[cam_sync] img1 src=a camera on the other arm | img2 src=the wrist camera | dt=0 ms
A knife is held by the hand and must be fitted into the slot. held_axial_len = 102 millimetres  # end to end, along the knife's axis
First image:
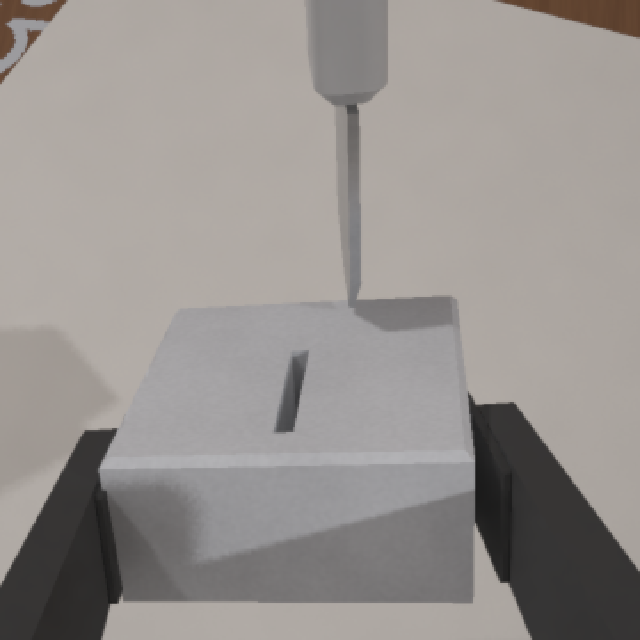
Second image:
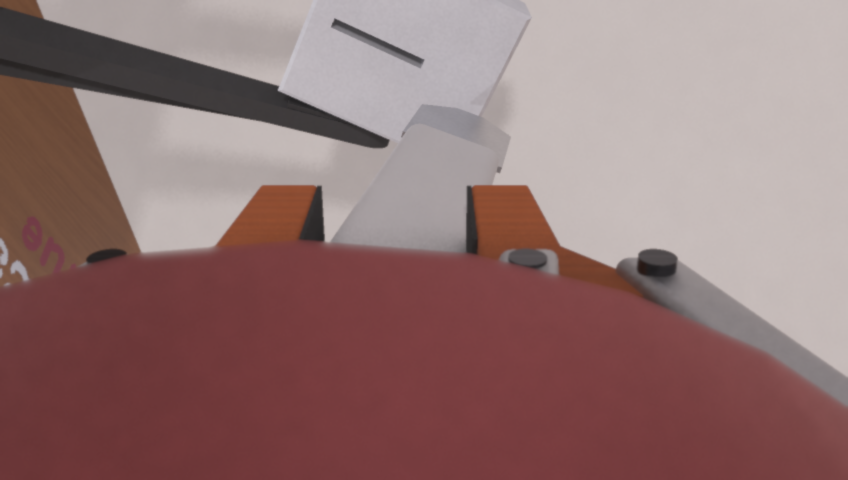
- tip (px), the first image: (349, 295)
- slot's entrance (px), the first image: (292, 388)
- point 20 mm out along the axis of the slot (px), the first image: (279, 229)
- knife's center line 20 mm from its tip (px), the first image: (347, 161)
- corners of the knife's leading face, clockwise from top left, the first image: (345, 284), (350, 283), (354, 307), (349, 308)
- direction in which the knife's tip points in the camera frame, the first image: [0.10, 0.78, 0.62]
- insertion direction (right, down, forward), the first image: [0.11, 0.86, 0.49]
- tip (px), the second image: (469, 114)
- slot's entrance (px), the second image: (378, 43)
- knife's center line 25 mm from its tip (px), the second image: (455, 144)
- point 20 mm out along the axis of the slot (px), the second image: (371, 64)
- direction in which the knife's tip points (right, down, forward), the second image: [0.17, -0.40, 0.90]
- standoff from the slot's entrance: 1.6 mm
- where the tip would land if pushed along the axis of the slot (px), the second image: (469, 112)
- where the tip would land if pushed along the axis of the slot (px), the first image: (350, 306)
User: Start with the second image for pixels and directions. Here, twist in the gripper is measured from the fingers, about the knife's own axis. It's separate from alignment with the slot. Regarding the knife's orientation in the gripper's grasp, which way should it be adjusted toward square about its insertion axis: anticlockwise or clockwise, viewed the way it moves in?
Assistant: Anticlockwise
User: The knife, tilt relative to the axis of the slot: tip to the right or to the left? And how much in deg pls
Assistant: 9° right
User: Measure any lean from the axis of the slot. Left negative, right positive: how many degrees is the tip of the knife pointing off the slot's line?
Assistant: 9°
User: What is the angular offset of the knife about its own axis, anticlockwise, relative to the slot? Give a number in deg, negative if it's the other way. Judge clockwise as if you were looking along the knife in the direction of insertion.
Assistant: 7
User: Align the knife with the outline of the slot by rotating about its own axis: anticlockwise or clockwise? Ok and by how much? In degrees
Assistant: 7° clockwise
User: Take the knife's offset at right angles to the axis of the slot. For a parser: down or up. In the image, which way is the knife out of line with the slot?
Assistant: down
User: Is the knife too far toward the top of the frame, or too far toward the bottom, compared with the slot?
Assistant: Too far toward the bottom
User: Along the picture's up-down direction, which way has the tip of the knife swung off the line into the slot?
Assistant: Downward
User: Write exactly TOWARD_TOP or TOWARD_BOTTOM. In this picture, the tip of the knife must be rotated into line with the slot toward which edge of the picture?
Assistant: TOWARD_TOP
